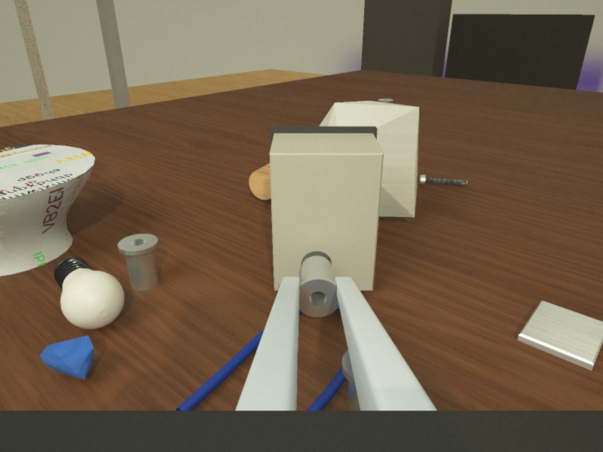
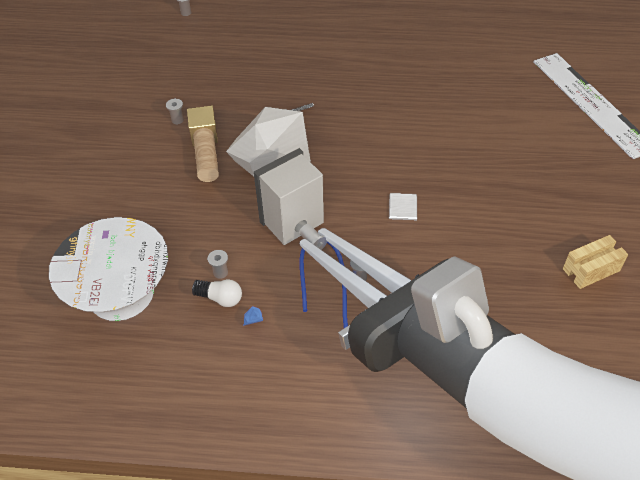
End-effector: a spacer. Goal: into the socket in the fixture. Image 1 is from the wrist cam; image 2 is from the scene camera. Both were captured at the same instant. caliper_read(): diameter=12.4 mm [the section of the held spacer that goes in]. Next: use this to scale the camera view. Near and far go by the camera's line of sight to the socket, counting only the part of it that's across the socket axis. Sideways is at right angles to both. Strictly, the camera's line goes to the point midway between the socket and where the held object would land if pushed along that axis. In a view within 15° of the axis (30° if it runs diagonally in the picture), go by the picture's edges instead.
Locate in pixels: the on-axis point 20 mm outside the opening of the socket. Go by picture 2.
(314, 240)
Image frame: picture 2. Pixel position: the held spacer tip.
(305, 229)
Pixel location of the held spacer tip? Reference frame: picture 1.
(316, 268)
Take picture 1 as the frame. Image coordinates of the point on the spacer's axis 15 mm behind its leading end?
(317, 289)
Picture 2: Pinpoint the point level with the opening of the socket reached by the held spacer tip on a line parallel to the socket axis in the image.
(300, 224)
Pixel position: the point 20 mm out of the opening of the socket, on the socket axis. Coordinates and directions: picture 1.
(317, 291)
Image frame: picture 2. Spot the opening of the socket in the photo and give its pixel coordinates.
(300, 226)
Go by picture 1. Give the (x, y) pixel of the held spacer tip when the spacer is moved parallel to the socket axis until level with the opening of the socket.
(316, 261)
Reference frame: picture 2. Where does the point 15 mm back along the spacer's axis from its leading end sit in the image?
(315, 240)
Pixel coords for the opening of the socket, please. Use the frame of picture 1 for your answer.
(316, 264)
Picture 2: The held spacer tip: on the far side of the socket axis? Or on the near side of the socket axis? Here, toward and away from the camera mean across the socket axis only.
near side
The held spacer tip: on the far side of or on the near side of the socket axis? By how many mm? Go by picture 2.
1.7 mm to the near side
